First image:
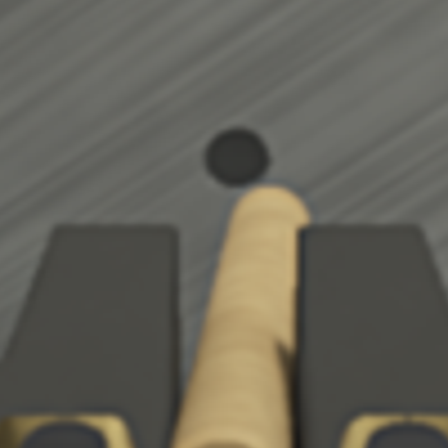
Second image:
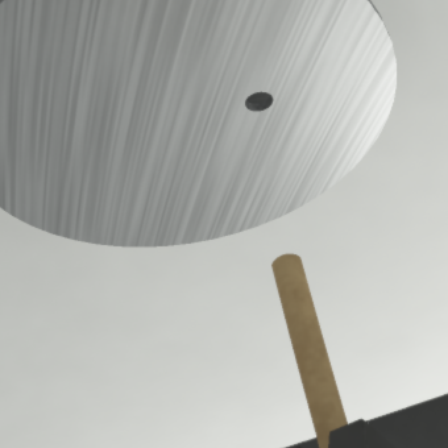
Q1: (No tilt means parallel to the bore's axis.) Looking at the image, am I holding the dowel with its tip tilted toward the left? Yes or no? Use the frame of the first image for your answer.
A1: No
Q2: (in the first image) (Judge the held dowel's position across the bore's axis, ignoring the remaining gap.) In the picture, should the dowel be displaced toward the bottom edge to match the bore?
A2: Yes
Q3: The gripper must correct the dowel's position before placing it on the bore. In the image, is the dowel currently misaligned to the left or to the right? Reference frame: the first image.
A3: To the right
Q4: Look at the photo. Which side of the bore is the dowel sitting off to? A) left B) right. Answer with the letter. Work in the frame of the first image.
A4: B
